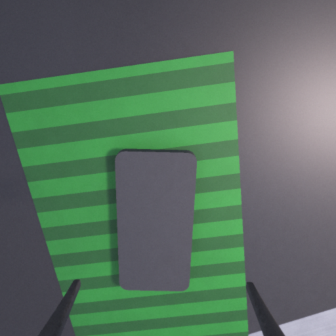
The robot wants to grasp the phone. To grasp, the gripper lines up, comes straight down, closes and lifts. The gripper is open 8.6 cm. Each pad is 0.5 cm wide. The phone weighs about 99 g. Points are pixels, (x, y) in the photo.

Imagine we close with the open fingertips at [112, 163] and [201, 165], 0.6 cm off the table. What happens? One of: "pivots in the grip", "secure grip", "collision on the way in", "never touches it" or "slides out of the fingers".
secure grip
